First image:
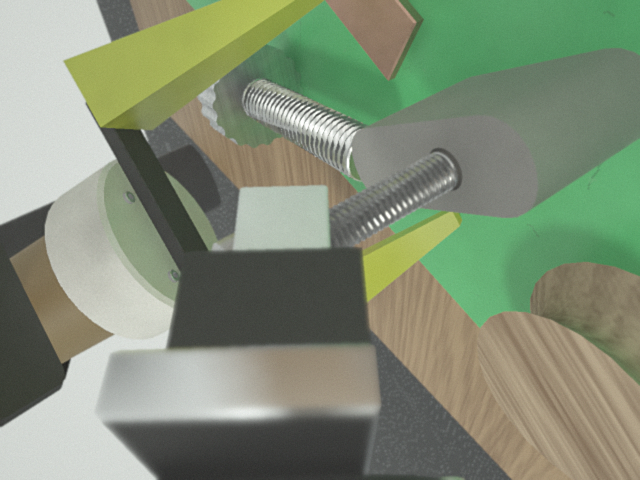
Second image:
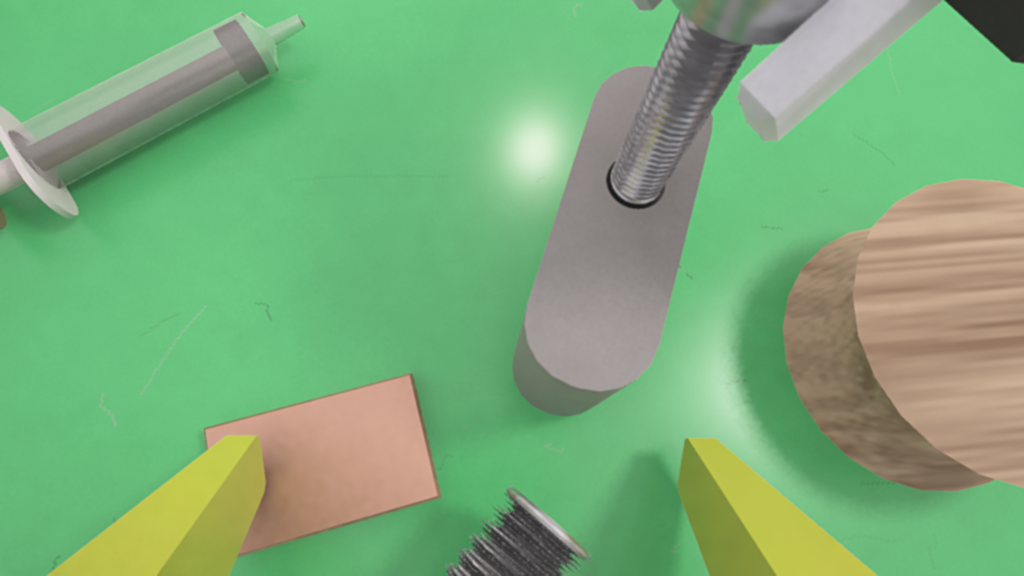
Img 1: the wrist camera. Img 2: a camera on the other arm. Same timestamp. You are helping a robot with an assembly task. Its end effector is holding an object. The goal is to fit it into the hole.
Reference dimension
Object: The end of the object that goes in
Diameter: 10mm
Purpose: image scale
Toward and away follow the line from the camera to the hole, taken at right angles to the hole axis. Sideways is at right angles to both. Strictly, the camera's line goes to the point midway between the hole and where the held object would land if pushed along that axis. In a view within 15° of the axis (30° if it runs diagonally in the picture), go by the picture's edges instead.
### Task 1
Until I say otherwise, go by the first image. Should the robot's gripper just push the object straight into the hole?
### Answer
Yes. It's lined up and straight, so slide it straight in.
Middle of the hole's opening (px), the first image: (444, 169)
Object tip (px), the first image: (443, 170)
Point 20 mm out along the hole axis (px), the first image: (379, 206)
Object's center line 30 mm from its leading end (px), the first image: (341, 227)
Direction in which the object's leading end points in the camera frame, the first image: [0.81, -0.46, 0.36]
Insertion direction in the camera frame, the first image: [0.81, -0.46, 0.36]
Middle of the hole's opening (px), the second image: (635, 181)
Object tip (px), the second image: (636, 180)
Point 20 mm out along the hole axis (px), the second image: (667, 121)
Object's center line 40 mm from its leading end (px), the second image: (716, 27)
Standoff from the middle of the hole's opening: 0.5 mm
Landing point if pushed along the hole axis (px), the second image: (635, 181)
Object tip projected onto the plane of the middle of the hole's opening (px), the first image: (444, 169)
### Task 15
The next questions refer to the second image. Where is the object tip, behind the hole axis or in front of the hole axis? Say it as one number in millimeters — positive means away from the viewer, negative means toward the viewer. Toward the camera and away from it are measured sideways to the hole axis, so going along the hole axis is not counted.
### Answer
0.0
